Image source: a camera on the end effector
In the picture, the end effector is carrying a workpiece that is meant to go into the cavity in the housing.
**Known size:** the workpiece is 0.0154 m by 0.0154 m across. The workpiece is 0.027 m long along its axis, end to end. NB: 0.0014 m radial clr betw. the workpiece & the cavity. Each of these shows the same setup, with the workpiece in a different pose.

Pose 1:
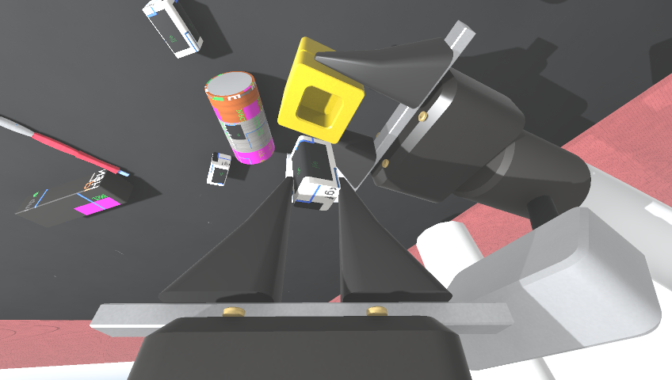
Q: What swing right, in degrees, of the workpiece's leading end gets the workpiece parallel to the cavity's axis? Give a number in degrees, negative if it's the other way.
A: 9
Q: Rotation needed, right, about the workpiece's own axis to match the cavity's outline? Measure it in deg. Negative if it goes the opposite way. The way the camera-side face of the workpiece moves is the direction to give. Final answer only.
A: 0
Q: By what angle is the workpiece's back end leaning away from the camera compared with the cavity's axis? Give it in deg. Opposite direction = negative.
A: 3
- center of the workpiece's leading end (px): (310, 151)
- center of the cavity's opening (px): (319, 109)

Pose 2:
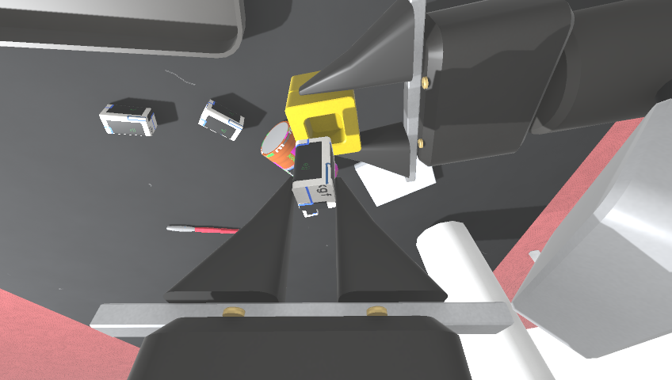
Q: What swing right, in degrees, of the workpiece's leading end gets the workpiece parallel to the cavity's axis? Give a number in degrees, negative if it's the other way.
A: 1
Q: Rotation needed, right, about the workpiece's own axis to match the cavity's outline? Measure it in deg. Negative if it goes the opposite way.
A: -3
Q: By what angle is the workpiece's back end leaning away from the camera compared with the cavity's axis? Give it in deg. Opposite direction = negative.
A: 2
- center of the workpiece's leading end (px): (315, 151)
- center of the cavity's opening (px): (325, 131)

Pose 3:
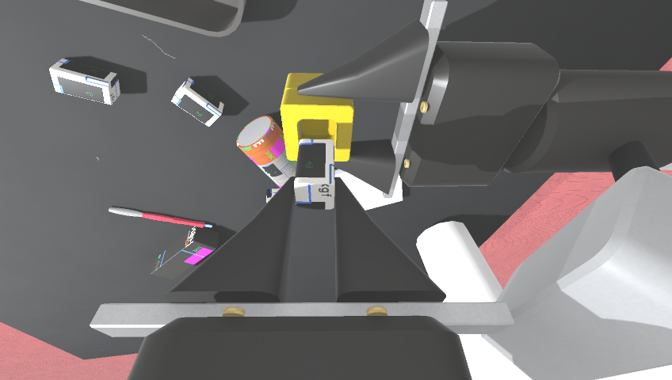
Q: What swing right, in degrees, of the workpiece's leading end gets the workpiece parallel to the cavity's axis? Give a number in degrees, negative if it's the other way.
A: 0
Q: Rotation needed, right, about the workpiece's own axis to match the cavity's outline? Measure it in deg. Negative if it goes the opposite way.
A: 0
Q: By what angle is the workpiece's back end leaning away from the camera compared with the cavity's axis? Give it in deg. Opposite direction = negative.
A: 0
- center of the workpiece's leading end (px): (317, 152)
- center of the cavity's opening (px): (317, 136)

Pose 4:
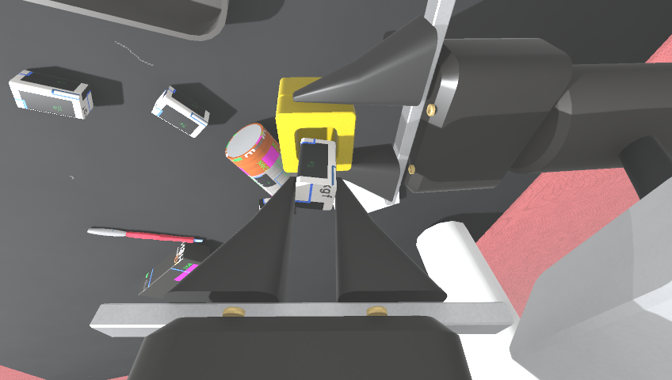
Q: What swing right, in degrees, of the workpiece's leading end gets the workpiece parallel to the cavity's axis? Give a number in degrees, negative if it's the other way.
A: -4
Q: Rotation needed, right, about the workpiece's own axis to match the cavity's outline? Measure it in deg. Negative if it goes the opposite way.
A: -7
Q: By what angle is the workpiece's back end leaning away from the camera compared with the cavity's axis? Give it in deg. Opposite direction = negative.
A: 0
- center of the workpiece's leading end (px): (317, 152)
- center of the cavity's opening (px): (317, 145)

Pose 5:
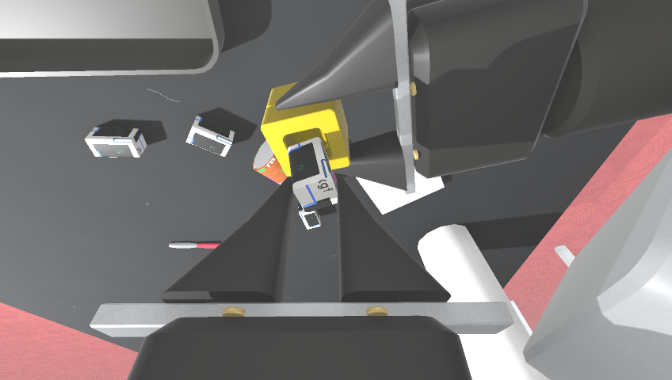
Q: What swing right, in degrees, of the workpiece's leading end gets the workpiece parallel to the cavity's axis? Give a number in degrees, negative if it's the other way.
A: 10
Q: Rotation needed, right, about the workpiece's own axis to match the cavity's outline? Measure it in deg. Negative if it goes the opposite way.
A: 1
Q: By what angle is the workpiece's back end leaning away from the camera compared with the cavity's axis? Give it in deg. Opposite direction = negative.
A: -5
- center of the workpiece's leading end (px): (308, 154)
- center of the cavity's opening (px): (308, 147)

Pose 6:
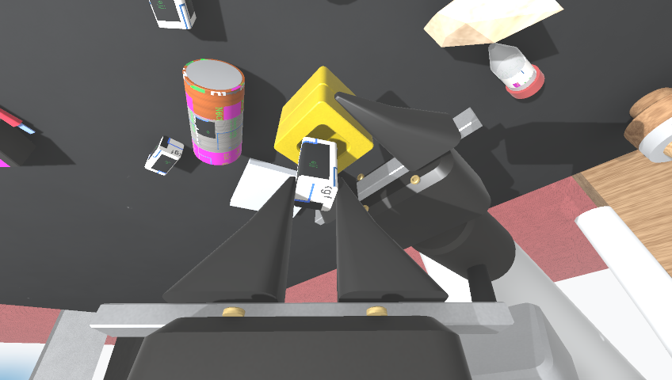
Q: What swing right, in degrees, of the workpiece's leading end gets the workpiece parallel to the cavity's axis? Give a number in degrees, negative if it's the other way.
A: 0
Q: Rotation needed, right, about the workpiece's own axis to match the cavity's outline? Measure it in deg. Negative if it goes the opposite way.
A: 30
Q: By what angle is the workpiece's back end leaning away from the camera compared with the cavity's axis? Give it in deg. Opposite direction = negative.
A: 0
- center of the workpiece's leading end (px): (317, 152)
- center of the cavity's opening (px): (323, 147)

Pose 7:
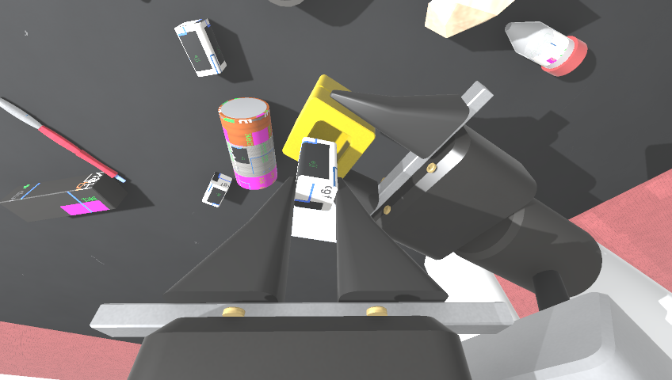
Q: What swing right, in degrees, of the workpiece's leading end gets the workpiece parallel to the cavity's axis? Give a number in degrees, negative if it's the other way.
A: 8
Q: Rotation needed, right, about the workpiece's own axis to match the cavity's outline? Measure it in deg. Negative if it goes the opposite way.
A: 16
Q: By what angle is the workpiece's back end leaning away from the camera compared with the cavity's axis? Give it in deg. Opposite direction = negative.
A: 7
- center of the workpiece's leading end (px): (317, 152)
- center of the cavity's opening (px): (327, 144)

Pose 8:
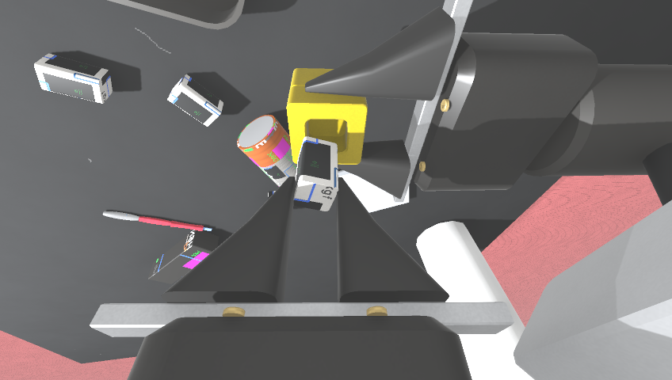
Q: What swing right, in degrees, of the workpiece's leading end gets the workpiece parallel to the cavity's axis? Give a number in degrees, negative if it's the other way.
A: 0
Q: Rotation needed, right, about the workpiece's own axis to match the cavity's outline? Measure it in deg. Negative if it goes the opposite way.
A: -16
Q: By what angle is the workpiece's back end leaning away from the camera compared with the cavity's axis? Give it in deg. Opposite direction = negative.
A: 0
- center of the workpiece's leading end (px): (317, 152)
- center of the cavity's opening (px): (327, 137)
